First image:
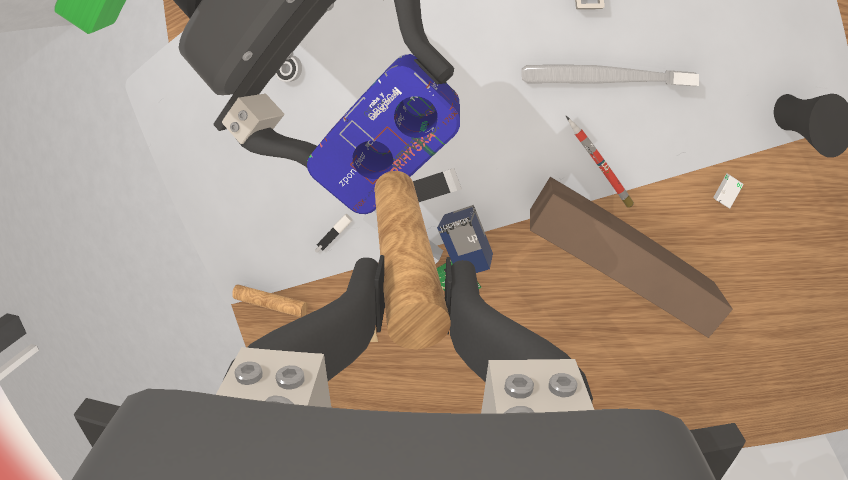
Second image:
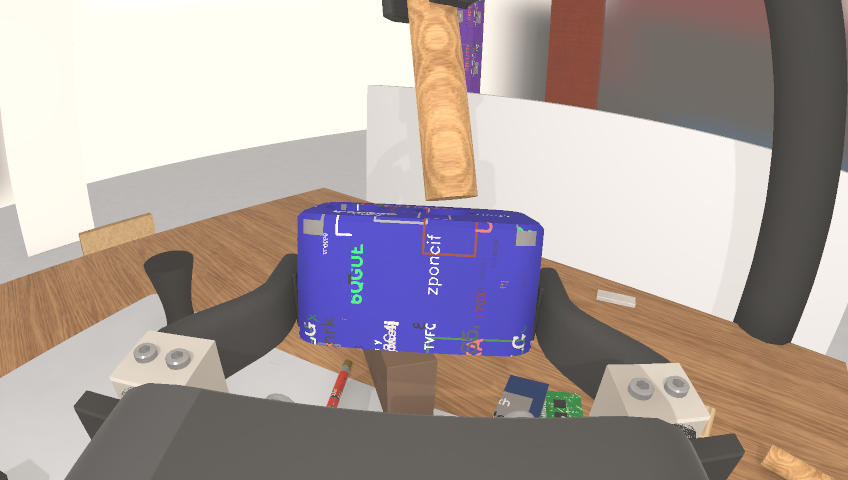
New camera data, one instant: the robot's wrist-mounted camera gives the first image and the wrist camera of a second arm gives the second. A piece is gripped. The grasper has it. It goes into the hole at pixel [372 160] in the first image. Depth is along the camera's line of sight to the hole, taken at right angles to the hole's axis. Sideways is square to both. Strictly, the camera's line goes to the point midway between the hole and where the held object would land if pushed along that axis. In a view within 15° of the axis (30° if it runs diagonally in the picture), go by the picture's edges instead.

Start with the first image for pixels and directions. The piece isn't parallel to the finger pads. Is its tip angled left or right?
left
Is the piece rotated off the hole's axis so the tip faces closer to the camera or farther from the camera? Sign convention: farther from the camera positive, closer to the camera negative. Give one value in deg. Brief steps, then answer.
Tip at [394, 189]
50 mm back along its center line: [406, 254]
If it were straight, that would be at [375, 255]
The difference has a component of 9.4 px closer to the camera
At about 2.55 px/mm, that's 9.4 / 2.55 = 3.7 mm
Its back end leans asin(3.7 / 50) = 4° that way, so its tip points farther from the camera
=> 4
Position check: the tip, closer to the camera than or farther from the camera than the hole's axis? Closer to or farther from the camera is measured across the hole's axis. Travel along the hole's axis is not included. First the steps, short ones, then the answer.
The first image: tip at [394, 189], hole at [372, 160]
The second image: tip at [451, 198], hole at [445, 211]
Let g be the gap along the axis, d the offset away from the first image's camera, and s the offset to the right in the first image
s ≈ 12.7 mm
In the first image it looks 7.3 mm out along the axis: 0.41 g + 0.91 d - 0.08 s = 7.3
In the second image it looks 4.4 mm out along the axis: 0.99 g + 0.04 d + 0.1 s = 4.4
Solving: g = 2.8 mm, d = 7.9 mm
=> farther
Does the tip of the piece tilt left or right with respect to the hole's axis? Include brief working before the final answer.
Tip at [394, 189]
50 mm back along its center line: [406, 254]
If it were straight, that would be at [375, 255]
The difference has a component of 28.3 px right
At about 3.08 px/mm, that's 28.3 / 3.08 = 9.2 mm
Its back end leans asin(9.2 / 50) = 11° that way, so its tip points left
=> left
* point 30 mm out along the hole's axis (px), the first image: [358, 191]
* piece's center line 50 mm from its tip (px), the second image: [436, 50]
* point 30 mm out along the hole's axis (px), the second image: [450, 106]
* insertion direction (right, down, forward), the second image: [-0.05, 0.98, 0.18]
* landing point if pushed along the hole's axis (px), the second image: [451, 207]
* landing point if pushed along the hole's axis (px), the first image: [395, 186]
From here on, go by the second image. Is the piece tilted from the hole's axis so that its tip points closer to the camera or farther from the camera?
closer
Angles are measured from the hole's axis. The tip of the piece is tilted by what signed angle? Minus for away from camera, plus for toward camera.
+8°
